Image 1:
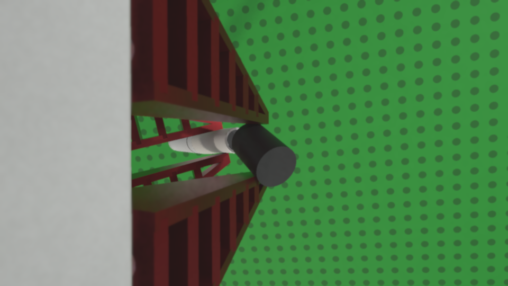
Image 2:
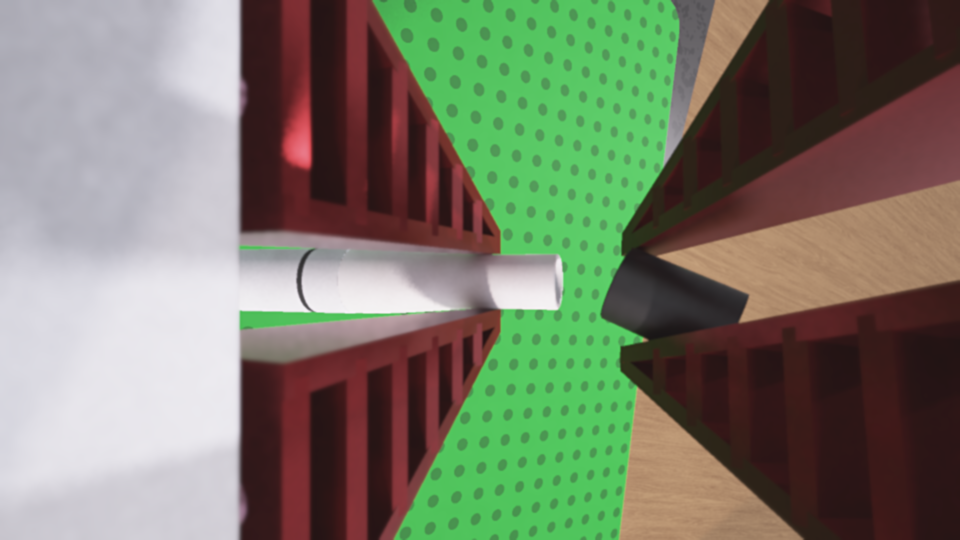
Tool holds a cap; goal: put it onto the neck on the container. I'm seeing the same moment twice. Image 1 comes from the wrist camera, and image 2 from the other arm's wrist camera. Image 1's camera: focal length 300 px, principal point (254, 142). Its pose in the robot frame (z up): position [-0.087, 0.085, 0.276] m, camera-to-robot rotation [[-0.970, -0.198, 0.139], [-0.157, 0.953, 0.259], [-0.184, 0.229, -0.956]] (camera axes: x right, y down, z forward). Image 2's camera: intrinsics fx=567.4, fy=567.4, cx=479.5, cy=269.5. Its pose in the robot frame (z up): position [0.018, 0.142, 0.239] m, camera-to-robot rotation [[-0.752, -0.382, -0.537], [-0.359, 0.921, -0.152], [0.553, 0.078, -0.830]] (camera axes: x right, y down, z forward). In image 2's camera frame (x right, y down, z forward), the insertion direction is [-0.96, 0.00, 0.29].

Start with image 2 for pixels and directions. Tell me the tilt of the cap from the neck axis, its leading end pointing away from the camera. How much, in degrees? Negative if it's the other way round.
5.0
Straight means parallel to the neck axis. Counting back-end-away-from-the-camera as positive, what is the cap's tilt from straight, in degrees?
-5.0 degrees
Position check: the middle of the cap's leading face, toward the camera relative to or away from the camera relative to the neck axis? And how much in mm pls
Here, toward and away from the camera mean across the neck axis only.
0.4 mm away
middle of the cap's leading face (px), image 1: (249, 140)
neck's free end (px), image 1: (236, 140)
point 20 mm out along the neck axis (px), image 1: (257, 140)
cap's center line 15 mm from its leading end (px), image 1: (266, 156)
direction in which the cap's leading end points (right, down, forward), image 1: [-0.42, -0.41, 0.81]
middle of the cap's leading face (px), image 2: (616, 282)
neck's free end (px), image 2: (558, 281)
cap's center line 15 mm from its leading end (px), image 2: (687, 313)
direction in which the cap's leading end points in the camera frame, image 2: [-0.85, -0.40, 0.35]
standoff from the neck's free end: 11.9 mm
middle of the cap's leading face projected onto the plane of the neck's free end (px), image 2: (558, 282)
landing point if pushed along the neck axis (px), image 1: (237, 140)
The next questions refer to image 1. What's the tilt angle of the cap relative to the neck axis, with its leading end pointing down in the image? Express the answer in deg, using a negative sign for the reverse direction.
-24.2
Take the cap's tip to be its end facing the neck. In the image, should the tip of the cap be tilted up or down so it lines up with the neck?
down
